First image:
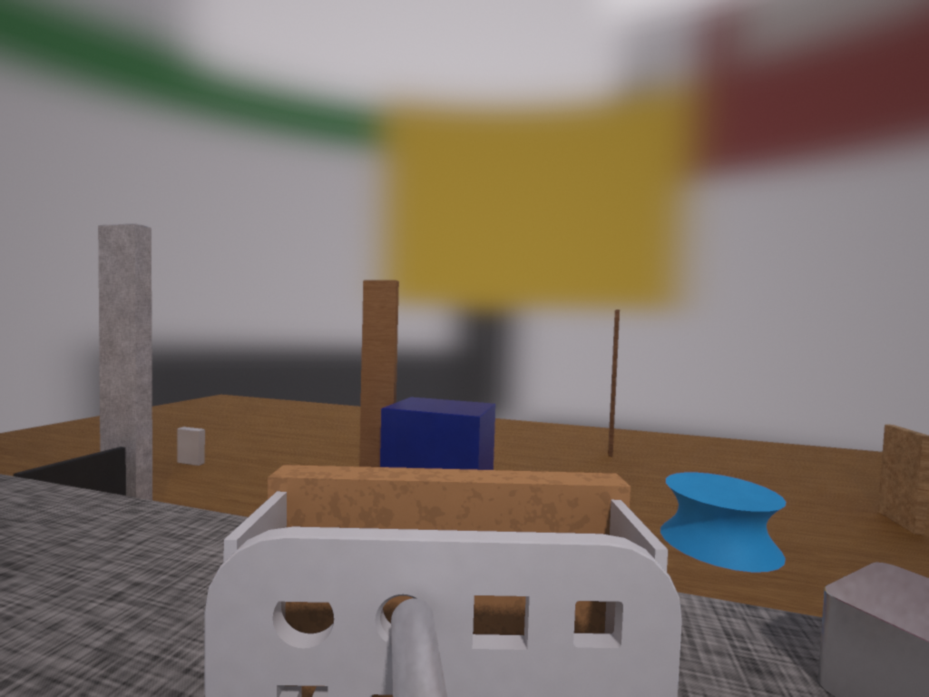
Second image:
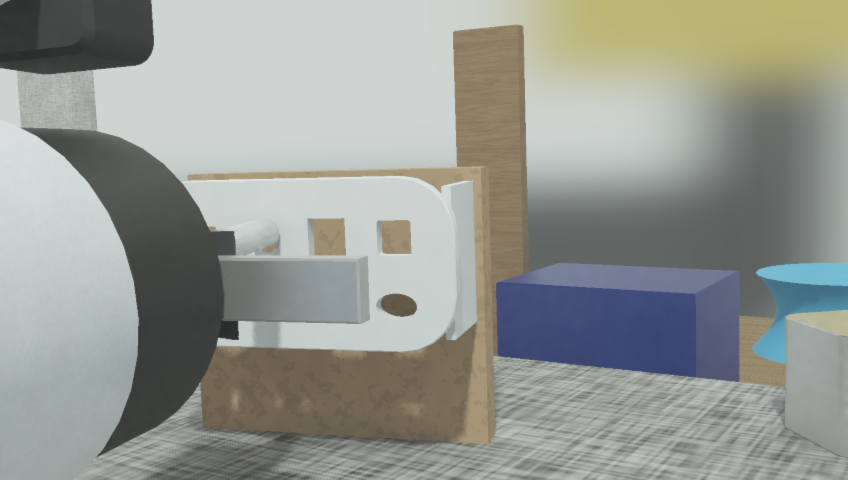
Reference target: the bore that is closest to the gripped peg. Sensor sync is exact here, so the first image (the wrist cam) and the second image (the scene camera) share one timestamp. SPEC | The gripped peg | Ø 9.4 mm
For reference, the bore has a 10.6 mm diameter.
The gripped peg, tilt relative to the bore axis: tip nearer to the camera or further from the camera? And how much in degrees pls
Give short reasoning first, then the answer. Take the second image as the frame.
If it were straight, the gripped peg would be seen about 26° from end-on
It's seen about 17° from end-on
Its tail end leans 26 - 17 = 9° nearer to the camera, so its tip points further from the camera
So: further, 9 degrees
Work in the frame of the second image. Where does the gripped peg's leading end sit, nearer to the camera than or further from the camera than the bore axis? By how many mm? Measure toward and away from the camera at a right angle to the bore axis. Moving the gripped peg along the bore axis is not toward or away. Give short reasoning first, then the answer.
The second image: tip at (265, 232), bore at (262, 238)
The first image: tip at (412, 619), bore at (402, 620)
Let g be the gap along the axis, d the offset away from the second image's camera, and s the offset downward in the second image
s ≈ -1.6 mm
In the second image it looks -1.4 mm out along the axis: 0.45 g + 0.89 d + 0.01 s = -1.4
In the first image it looks 2.1 mm across the axis (right is positive): -0.93 d + 0.37 s = 2.1
Solving: g = 2.6 mm, d = -2.9 mm
So: nearer, 2.9 mm
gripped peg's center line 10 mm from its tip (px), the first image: (415, 651)
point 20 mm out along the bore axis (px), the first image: (388, 694)
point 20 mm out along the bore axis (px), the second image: (233, 245)
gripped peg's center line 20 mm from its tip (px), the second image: (246, 238)
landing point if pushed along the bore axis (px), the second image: (268, 231)
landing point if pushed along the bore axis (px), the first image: (413, 611)
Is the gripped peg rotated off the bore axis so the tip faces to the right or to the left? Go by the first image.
left
